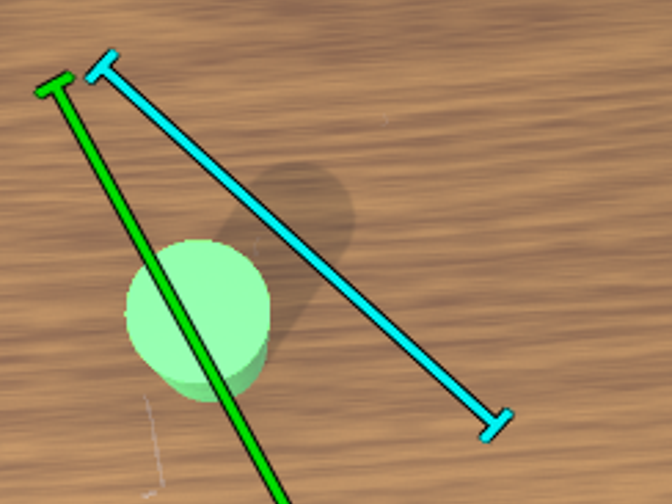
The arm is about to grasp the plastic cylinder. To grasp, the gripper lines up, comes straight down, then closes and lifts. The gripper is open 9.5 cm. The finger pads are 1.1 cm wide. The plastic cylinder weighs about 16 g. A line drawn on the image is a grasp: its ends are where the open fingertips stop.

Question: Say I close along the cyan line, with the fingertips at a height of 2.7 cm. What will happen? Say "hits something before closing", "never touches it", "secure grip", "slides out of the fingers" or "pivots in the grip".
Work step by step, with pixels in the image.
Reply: Open fingertips: (101, 66) and (496, 425)
Way in: clear.
Between the pads: nothing. They close 0.5 cm to the side of it.
Answer: never touches it
